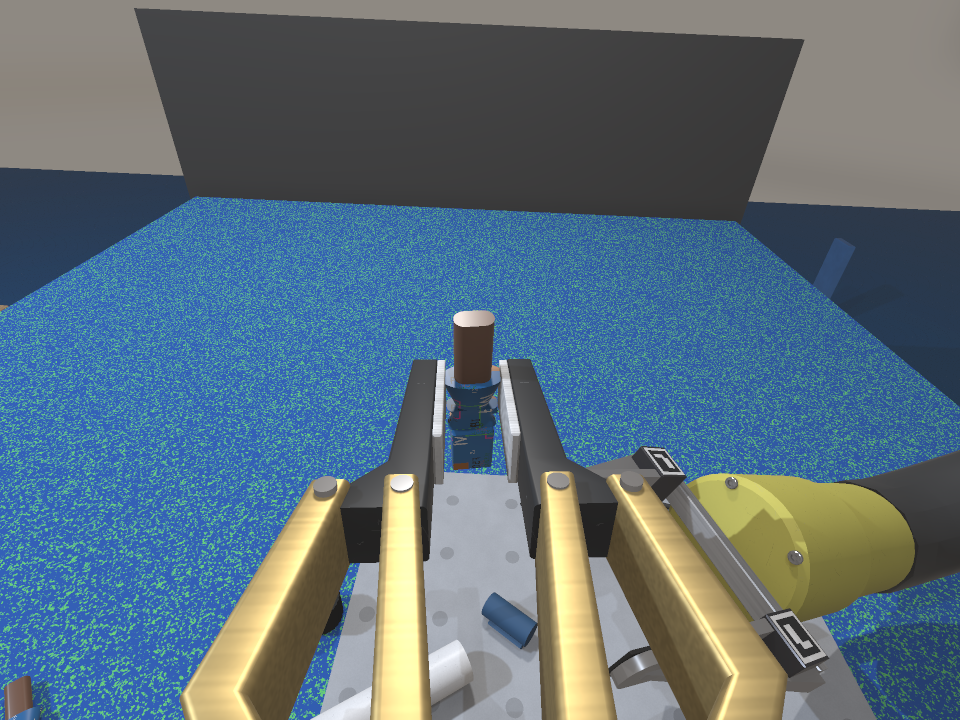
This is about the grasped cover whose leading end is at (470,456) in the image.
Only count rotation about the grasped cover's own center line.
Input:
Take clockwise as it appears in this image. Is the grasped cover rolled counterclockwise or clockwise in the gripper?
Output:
Counterclockwise
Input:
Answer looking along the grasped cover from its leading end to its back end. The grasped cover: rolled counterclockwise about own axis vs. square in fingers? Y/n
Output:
No
